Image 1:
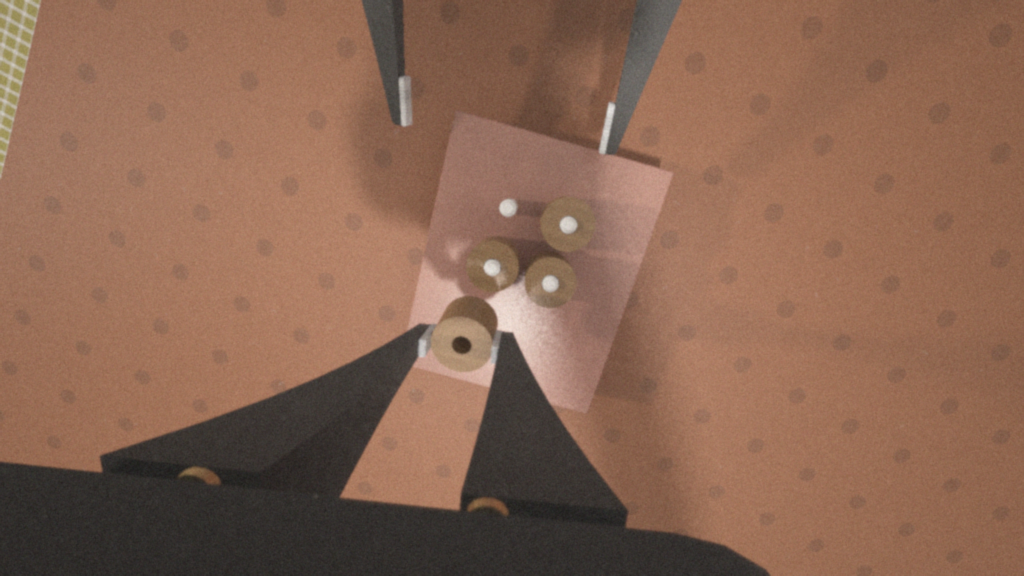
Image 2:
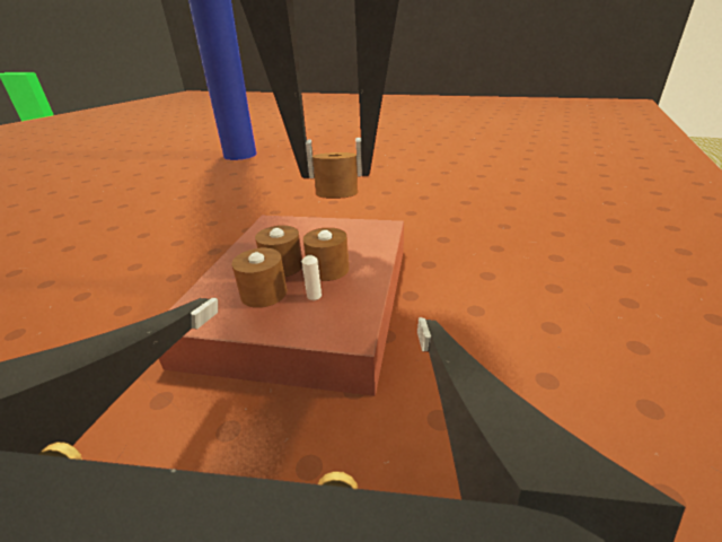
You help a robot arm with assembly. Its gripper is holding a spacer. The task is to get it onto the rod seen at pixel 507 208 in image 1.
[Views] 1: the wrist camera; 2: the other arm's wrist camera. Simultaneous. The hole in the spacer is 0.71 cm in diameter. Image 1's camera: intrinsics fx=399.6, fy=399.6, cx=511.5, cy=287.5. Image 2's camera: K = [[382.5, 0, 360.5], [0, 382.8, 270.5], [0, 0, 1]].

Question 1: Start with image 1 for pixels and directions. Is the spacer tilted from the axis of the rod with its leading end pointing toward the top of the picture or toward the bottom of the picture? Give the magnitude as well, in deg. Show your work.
Leading end at (470, 321)
10 mm back along its center line: (466, 333)
If it were straight, that would be at (466, 330)
The difference has a component of 3.4 px toward the bottom of the picture
At about 2.6 px/mm, that's 3.4 / 2.6 = 1.3 mm
Its back end leans asin(1.3 / 10) = 7° that way, so its leading end points toward the top of the picture
Answer: 7 degrees up
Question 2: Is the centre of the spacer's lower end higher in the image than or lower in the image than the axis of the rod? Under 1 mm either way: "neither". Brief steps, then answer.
Leading end at (470, 321), rod at (507, 208)
Gap along the axis ≈ 11.9 mm
Pushed straight on, it lands at (474, 312)
Its miss has a component of 104.1 px toward the bottom of the picture
Scale that way ≈ 2.44 px/mm
Offset = 104.1 / 2.44 = 42.7 mm
Answer: Lower
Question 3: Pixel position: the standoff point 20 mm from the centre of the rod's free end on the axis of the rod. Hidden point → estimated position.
(504, 210)
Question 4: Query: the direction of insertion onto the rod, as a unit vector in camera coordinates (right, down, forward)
[0.04, -0.24, 0.97]
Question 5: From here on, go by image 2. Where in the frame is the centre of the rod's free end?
(309, 257)
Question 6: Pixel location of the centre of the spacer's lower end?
(336, 193)
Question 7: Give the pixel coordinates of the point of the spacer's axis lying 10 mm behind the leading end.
(335, 173)
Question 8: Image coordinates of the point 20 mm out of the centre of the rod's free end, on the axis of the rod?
(303, 214)
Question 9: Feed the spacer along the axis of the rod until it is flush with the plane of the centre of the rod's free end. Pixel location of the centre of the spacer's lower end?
(338, 215)
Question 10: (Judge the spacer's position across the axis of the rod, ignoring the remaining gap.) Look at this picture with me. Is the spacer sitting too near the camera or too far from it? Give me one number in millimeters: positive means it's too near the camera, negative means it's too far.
-41.9 mm
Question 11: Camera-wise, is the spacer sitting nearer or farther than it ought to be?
farther
